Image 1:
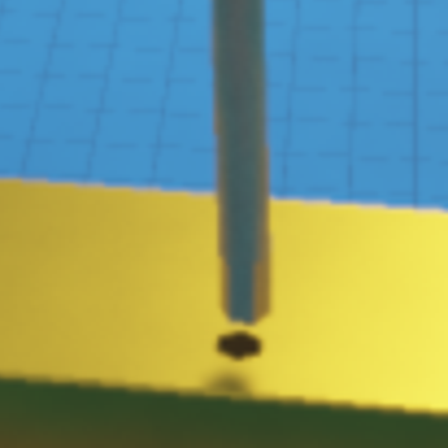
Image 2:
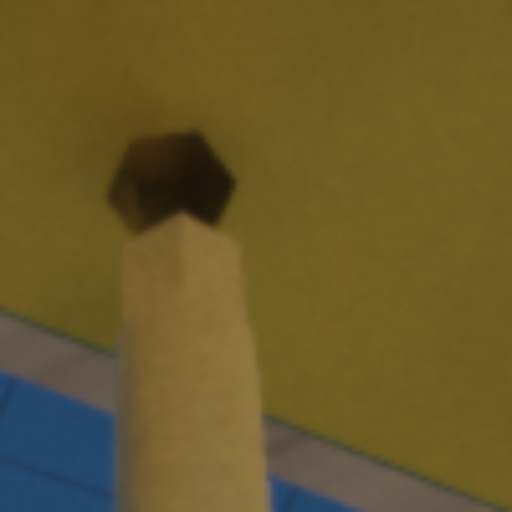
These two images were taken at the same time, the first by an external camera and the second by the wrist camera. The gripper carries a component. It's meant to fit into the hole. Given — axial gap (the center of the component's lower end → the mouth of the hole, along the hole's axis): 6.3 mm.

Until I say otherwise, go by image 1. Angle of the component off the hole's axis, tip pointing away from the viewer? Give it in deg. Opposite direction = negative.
0

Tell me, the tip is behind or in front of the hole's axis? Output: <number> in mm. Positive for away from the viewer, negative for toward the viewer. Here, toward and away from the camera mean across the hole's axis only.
-1.7

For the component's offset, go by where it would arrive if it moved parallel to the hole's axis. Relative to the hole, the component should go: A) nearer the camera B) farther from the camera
B

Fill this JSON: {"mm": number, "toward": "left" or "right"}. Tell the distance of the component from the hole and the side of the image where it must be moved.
{"mm": 0.9, "toward": "left"}

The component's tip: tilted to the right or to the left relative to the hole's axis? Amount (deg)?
right, 2 deg
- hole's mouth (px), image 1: (239, 345)
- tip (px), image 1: (246, 313)
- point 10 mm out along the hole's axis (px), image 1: (240, 282)
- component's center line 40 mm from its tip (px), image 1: (238, 51)
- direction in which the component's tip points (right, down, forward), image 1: [0.03, 0.95, 0.31]
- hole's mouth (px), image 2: (171, 190)
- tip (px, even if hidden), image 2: (181, 272)
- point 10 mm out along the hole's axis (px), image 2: (181, 269)
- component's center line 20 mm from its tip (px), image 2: (190, 445)
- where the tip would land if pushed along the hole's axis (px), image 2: (175, 223)
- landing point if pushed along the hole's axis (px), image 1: (245, 353)

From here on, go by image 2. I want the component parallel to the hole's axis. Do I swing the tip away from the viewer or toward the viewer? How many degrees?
toward, 1 deg
